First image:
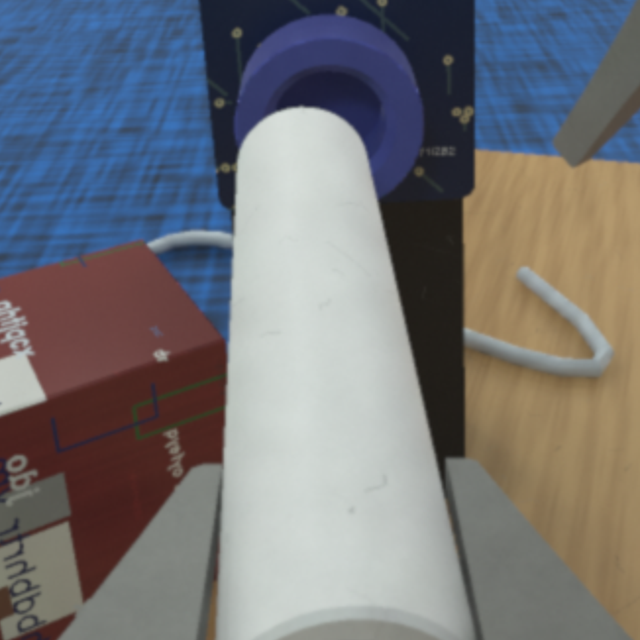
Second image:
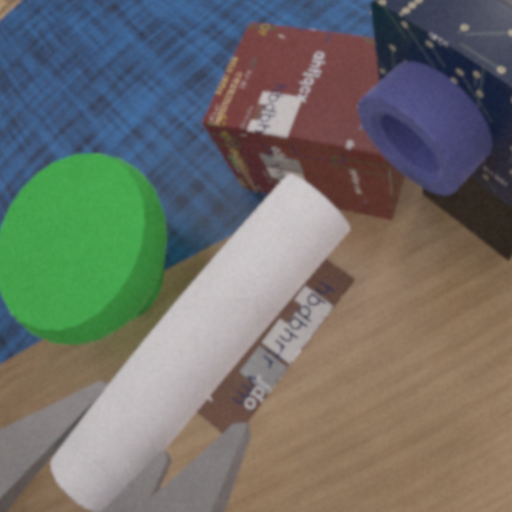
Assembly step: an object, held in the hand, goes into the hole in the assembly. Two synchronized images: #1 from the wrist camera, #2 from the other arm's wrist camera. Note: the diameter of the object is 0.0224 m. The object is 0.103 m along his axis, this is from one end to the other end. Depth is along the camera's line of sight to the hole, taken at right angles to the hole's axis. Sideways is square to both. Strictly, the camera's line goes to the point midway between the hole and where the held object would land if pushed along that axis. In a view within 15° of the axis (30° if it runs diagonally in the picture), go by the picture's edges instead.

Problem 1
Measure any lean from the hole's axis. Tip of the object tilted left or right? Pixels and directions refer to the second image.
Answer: Left
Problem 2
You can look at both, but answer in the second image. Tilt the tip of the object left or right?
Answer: Right
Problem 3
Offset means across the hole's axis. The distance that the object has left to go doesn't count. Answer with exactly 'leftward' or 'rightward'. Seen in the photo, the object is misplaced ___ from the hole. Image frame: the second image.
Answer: leftward
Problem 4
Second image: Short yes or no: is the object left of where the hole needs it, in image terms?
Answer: Yes
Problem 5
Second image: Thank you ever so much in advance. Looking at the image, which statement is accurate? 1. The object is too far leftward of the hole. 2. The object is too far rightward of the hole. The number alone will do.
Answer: 1
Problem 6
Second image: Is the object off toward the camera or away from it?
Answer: toward
